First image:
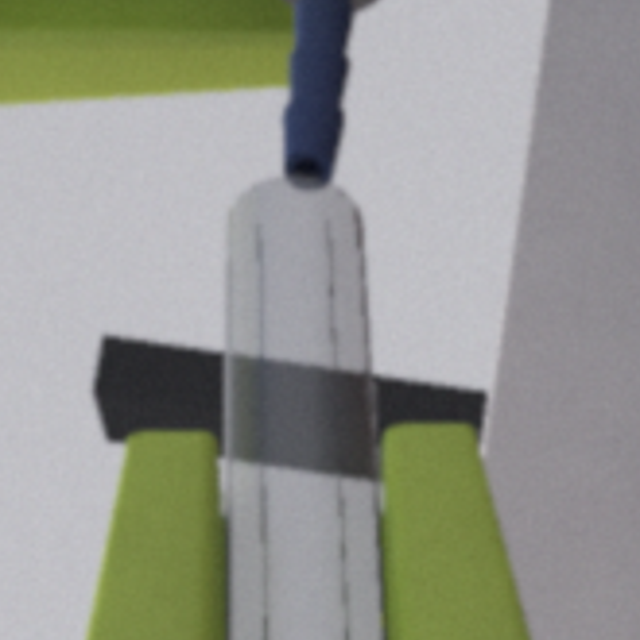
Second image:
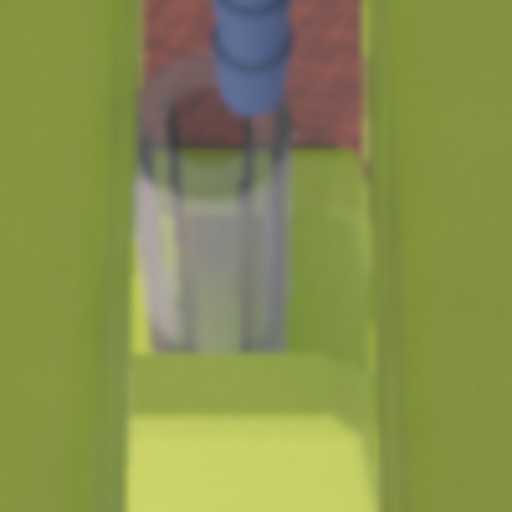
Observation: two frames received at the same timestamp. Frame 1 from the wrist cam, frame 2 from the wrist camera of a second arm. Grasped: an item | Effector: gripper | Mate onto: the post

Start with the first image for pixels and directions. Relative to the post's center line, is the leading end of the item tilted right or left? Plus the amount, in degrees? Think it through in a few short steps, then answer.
Leading end at (294, 228)
30 mm back along its center line: (304, 567)
If it were straight, that would be at (258, 567)
The difference has a component of 45.1 px right
At about 17.0 px/mm, that's 45.1 / 17.0 = 2.7 mm
Its back end leans asin(2.7 / 30) = 5° that way, so its leading end points left
Final answer: 5° left
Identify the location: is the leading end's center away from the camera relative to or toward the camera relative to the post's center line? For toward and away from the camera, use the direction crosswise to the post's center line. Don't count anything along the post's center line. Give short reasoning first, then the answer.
The first image: leading end at (294, 228), post at (308, 171)
The second image: leading end at (208, 126), post at (252, 87)
Let g be the gap along the axis, d the offset away from the first image's camera, and s the offset to the right in the first image
s ≈ -0.6 mm
In the first image it looks 3.8 mm out along the axis: 0.63 g + 0.77 d = 3.8
In the second image it looks -2.4 mm across the axis (right is positive): -0.99 d - 0.1 s = -2.4
Solving: g = 3.0 mm, d = 2.5 mm
Final answer: away
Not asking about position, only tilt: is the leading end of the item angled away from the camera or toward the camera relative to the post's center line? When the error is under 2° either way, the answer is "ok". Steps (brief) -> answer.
If it were straight, the item would be seen about 41° from end-on
It's seen about 41° from end-on
Its back end leans 41 - 41 = 0°
Final answer: ok
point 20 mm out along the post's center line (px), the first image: (287, 381)
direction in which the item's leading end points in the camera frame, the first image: [-0.02, -0.81, 0.59]
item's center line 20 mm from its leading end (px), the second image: (214, 248)
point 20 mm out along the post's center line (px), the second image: (252, 242)
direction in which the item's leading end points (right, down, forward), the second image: [0.00, -0.46, -0.89]
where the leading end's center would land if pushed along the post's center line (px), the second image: (208, 101)
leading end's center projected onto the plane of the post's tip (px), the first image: (297, 199)
